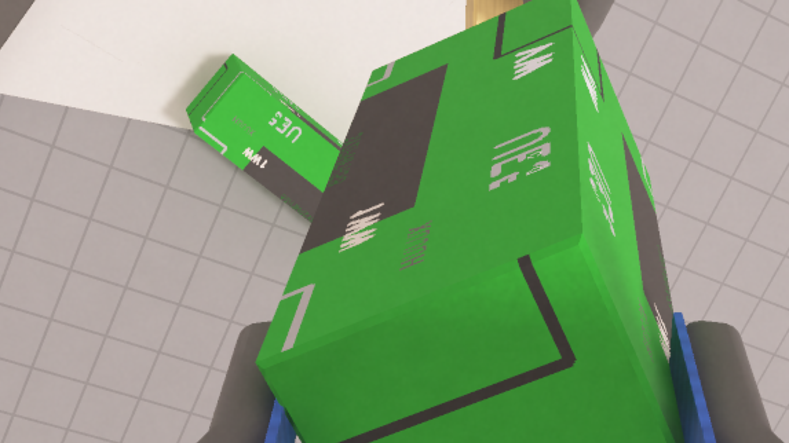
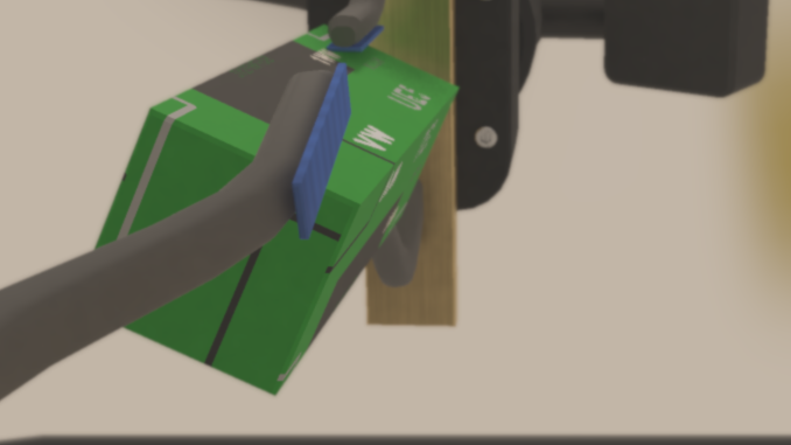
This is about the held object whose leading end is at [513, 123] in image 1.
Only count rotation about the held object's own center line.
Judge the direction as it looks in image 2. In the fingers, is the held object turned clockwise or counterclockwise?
Clockwise
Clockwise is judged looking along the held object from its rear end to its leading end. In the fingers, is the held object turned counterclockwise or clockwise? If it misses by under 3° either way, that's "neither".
Counterclockwise
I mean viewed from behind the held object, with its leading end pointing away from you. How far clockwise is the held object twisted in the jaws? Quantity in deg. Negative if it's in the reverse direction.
-24
